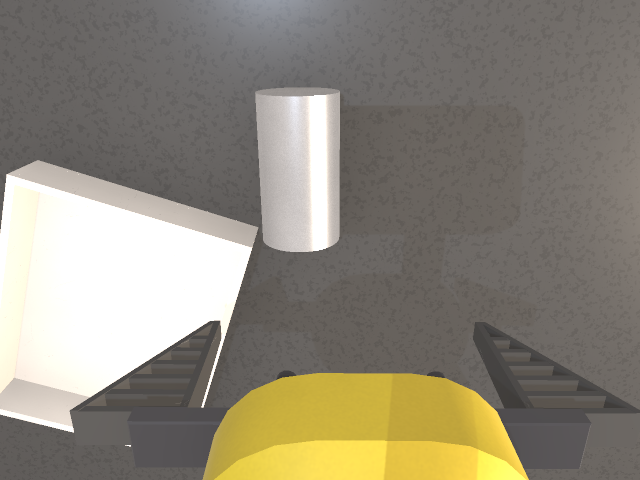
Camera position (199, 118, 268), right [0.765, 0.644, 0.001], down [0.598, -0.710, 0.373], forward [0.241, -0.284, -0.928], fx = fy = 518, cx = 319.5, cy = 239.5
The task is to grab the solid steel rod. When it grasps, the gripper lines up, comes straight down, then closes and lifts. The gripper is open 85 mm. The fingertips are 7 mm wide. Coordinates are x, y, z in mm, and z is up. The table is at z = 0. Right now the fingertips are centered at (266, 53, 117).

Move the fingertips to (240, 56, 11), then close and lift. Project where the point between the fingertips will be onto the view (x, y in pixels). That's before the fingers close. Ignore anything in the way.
(301, 187)

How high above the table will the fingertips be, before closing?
11 mm

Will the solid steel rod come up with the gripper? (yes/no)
yes
